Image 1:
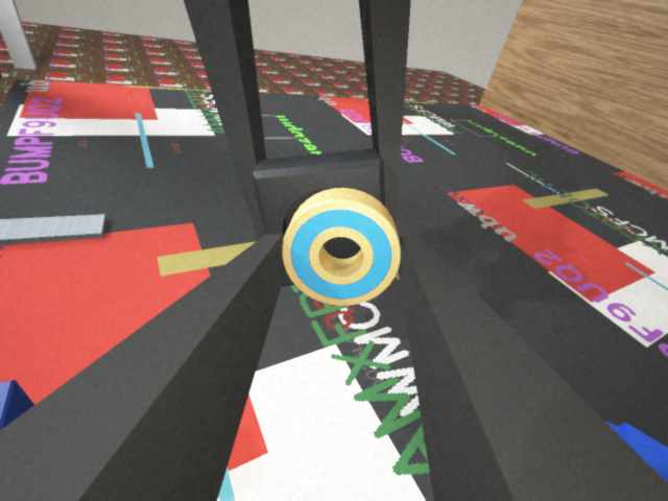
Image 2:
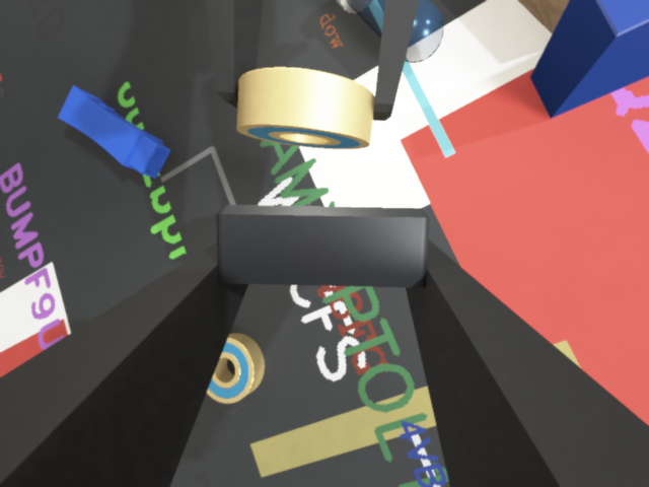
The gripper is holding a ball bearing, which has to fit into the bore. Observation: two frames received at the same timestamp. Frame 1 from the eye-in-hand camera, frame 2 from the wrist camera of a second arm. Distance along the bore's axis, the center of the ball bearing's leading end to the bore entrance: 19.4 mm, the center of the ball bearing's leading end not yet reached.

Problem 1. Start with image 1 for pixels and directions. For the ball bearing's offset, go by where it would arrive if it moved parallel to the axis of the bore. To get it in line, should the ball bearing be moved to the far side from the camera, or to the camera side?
To the far side from the camera, 6 mm.
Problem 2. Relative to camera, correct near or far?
Far
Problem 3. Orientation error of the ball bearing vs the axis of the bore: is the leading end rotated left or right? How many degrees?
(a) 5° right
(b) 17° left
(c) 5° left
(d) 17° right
a
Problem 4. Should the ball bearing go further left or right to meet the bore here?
left
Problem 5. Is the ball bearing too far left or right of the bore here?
right
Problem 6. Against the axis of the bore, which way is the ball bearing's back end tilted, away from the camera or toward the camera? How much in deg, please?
toward, 4°
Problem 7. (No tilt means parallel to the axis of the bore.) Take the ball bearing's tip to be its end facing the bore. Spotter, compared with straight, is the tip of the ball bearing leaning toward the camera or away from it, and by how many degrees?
Away from the camera, 4°
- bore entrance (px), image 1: (329, 232)
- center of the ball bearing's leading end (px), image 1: (342, 240)
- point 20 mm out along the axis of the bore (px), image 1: (330, 258)
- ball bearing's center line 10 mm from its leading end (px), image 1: (341, 254)
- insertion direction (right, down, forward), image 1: [-0.05, -0.51, 0.86]
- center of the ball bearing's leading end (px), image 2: (304, 139)
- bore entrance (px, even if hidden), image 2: (322, 208)
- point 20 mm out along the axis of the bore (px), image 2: (323, 141)
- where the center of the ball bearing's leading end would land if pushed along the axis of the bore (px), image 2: (304, 207)
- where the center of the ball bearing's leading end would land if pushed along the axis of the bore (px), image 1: (340, 217)
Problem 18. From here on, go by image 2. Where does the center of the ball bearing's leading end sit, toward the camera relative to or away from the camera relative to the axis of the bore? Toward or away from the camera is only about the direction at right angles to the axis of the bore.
toward
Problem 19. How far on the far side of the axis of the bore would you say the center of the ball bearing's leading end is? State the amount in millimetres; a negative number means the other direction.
-5
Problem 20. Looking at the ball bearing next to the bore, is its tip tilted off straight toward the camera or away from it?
Its tip is tilted off away from the camera.
